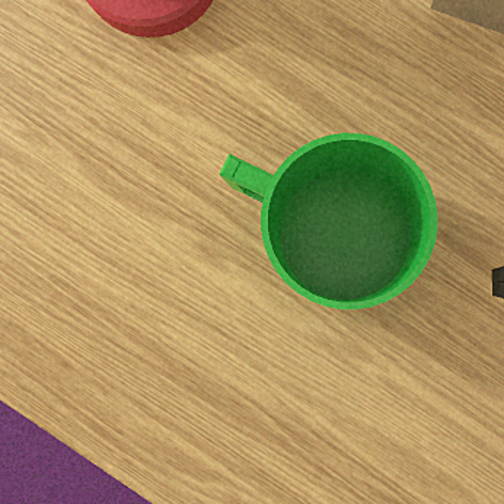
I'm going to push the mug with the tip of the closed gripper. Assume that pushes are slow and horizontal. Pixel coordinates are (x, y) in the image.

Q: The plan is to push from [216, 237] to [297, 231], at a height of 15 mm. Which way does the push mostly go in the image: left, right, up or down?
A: right

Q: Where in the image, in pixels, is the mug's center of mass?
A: [337, 225]

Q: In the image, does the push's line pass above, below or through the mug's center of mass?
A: Through it

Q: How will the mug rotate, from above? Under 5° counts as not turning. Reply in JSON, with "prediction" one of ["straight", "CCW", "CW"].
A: {"prediction": "straight"}
